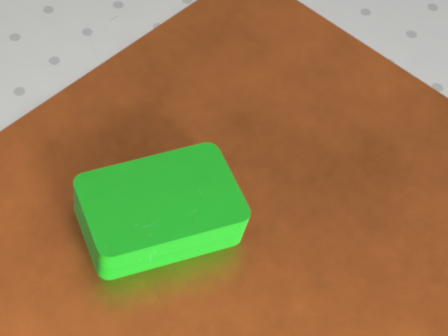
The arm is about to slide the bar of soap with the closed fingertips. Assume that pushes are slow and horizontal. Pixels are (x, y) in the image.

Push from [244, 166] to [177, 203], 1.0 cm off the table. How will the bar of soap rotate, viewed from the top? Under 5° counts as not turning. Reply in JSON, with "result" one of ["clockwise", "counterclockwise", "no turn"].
{"result": "no turn"}
